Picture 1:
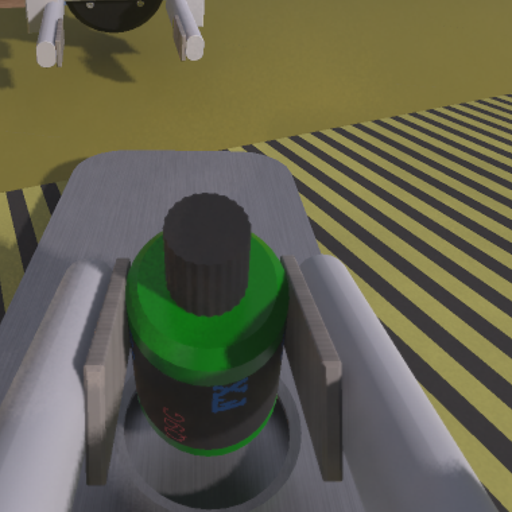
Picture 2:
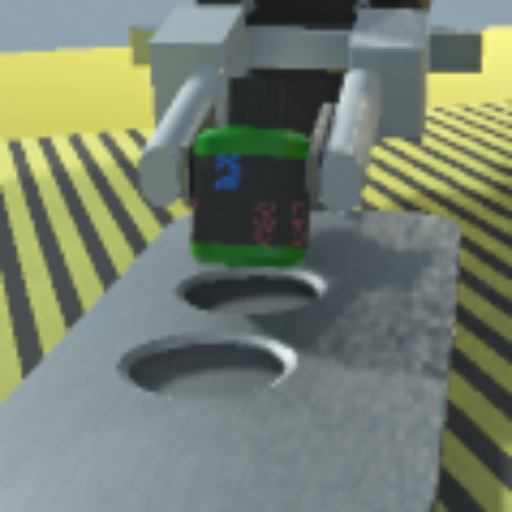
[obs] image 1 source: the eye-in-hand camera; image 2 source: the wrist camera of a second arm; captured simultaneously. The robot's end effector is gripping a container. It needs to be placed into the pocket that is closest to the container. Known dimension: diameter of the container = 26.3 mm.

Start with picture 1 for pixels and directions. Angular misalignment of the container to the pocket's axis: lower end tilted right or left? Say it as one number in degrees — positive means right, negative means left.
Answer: 0

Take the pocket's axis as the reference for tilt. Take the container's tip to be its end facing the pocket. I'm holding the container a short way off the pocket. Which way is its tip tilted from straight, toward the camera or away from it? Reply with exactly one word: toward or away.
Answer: away

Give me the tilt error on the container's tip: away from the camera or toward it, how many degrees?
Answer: Away from the camera, 18°

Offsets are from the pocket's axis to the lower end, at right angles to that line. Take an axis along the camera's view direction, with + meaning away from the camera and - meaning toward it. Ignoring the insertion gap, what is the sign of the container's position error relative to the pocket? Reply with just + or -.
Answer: +

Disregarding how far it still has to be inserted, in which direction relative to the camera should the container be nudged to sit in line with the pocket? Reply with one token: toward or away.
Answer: toward
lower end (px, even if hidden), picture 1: (206, 377)
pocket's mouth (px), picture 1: (206, 415)
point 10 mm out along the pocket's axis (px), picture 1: (207, 370)
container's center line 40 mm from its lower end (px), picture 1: (206, 234)
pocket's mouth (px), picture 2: (250, 288)
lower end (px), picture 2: (248, 266)
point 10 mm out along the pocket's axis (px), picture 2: (249, 246)
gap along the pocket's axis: 6 mm
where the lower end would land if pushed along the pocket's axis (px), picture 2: (248, 292)
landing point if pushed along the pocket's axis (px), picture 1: (206, 404)

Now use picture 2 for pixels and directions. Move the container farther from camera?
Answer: Yes
